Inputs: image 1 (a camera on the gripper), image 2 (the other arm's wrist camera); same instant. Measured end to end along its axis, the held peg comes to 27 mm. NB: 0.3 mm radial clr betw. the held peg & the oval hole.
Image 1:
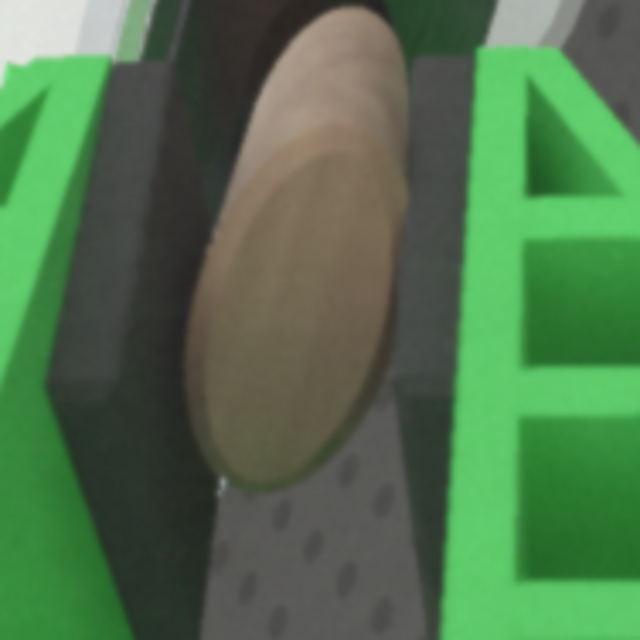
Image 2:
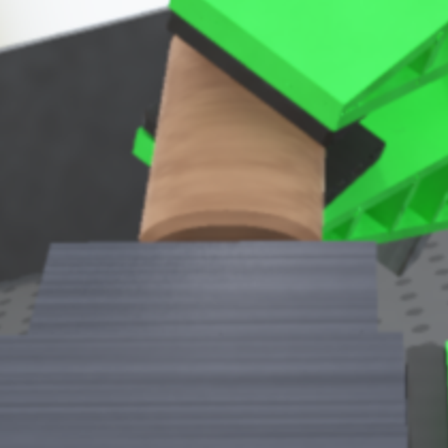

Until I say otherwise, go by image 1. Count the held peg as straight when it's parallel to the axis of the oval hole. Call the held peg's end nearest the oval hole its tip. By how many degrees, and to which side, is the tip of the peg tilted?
5° to the right
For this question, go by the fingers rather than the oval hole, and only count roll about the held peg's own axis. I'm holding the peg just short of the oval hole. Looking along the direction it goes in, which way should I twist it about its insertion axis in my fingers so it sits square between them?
Counterclockwise
